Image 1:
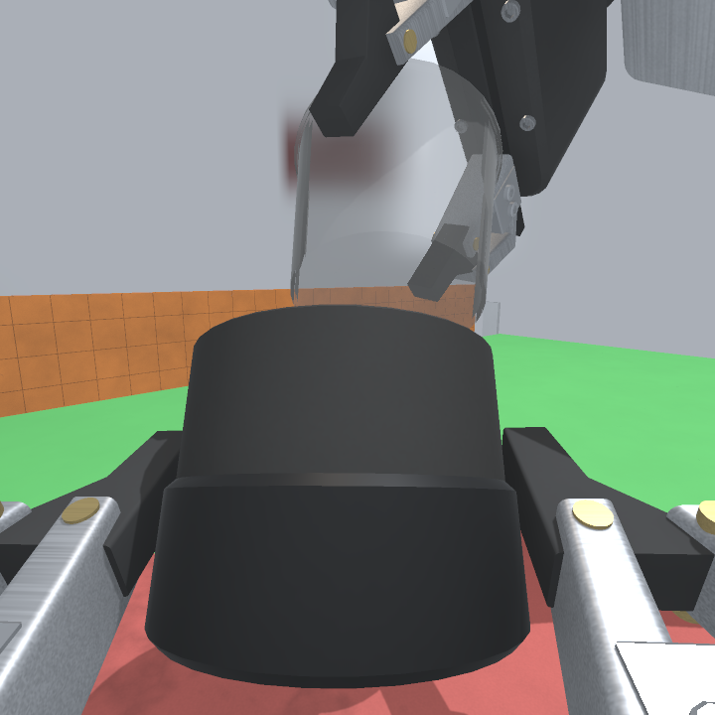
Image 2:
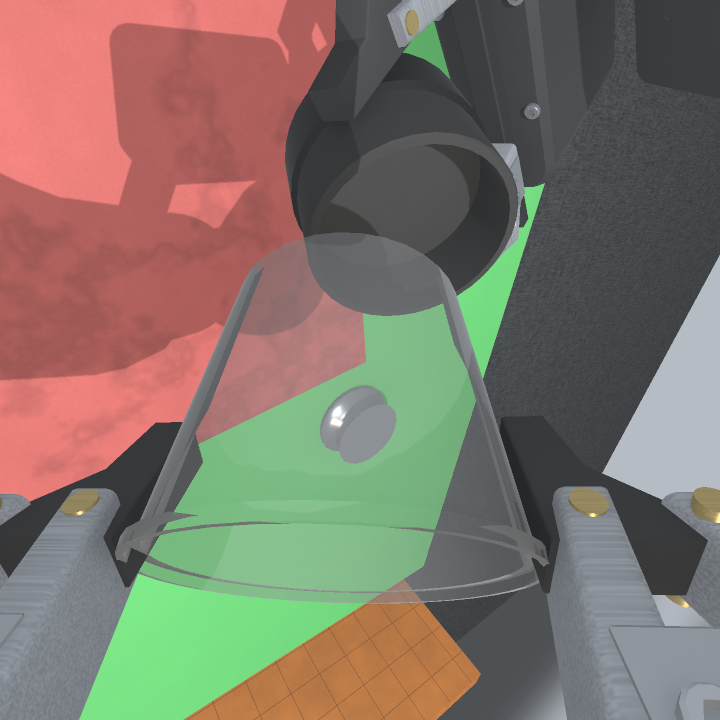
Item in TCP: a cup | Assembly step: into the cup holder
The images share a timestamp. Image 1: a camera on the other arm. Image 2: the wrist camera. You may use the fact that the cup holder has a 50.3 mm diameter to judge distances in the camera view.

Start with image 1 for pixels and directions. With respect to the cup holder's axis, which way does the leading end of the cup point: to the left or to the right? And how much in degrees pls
left, 5 degrees

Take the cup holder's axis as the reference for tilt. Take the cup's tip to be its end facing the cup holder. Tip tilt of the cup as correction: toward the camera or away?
As correction, the tip should be tilted 12° away from the camera.

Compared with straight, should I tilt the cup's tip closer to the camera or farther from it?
Farther from the camera.

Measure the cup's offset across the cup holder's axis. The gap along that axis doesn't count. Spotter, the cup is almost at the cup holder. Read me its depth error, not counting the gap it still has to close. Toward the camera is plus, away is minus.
-19 mm
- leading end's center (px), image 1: [386, 303]
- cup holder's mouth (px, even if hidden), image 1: [344, 364]
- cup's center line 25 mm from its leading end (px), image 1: [391, 232]
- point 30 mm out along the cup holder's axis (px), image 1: [346, 231]
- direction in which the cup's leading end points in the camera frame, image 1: [-0.09, 0.86, -0.50]
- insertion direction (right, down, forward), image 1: [-0.01, 0.95, -0.32]
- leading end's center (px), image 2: [349, 319]
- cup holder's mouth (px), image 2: [413, 242]
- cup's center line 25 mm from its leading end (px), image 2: [343, 419]
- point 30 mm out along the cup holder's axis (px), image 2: [450, 329]
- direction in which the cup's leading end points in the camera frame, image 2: [0.02, -0.81, 0.58]
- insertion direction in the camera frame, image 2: [-0.19, -0.78, 0.59]
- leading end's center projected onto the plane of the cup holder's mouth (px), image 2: [333, 257]
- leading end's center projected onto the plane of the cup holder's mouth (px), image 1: [387, 389]
